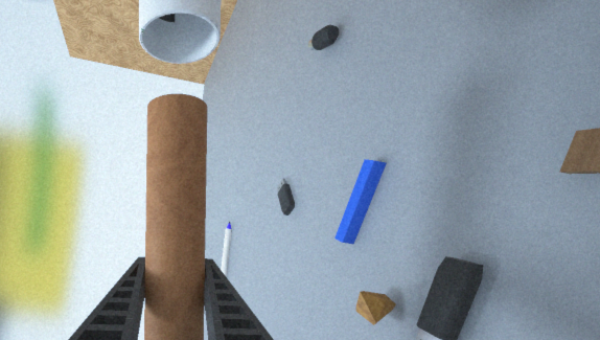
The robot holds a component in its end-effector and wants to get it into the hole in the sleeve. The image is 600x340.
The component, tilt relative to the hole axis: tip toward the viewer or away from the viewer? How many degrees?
Away, 1°
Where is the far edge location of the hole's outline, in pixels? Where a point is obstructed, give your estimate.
x=179, y=62
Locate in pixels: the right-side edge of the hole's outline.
x=216, y=40
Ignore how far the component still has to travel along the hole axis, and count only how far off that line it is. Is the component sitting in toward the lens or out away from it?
out
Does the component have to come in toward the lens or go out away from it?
in
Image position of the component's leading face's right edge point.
x=207, y=109
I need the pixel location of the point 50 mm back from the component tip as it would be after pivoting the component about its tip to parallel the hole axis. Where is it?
x=175, y=226
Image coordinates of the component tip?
x=177, y=108
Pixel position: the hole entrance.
x=179, y=40
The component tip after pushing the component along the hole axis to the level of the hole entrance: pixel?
x=177, y=67
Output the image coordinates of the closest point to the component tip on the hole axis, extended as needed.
x=178, y=88
